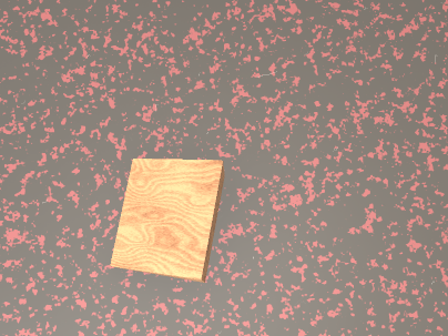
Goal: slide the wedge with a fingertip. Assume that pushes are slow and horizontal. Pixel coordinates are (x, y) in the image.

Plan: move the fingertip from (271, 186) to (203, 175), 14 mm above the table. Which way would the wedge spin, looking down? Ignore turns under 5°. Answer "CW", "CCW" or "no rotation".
CCW
